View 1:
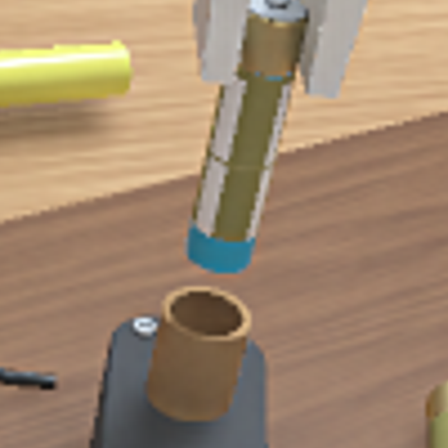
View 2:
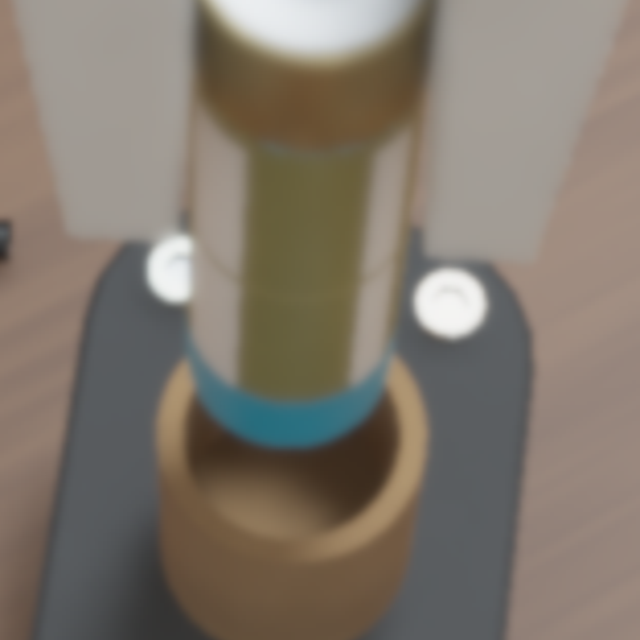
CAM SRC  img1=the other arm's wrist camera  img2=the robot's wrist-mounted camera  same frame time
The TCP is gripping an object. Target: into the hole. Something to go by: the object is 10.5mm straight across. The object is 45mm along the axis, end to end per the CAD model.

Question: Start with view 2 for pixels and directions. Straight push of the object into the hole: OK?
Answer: Yes. It's lined up and straight, so slide it straight in.

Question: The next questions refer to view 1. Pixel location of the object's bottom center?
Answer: (217, 255)

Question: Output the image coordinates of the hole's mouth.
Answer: (207, 313)

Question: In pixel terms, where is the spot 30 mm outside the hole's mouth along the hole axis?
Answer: (243, 153)

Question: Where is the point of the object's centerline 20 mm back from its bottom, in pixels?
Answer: (242, 146)

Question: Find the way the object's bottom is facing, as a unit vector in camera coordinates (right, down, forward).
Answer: [-0.13, 0.83, 0.55]

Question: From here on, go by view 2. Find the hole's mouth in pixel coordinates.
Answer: (292, 434)

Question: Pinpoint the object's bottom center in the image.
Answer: (288, 352)

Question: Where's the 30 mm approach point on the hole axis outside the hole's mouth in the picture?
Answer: (305, 203)

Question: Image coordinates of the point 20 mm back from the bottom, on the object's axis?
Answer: (301, 189)

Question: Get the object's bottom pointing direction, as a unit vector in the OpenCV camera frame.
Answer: [-0.06, 0.46, 0.89]

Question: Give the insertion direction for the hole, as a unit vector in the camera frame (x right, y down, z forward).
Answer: [-0.05, 0.45, 0.89]

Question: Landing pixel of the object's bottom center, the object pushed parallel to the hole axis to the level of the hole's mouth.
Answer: (284, 430)

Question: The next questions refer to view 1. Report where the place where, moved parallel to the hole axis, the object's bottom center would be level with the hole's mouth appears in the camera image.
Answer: (204, 312)
